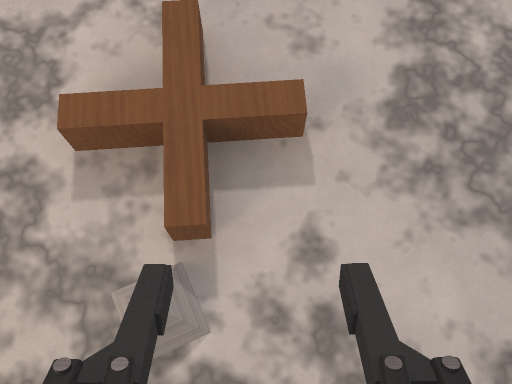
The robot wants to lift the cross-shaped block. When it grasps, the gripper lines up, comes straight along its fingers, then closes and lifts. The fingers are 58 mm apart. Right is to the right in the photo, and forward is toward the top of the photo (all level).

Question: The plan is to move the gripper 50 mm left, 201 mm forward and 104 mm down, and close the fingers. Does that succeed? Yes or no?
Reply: Yes
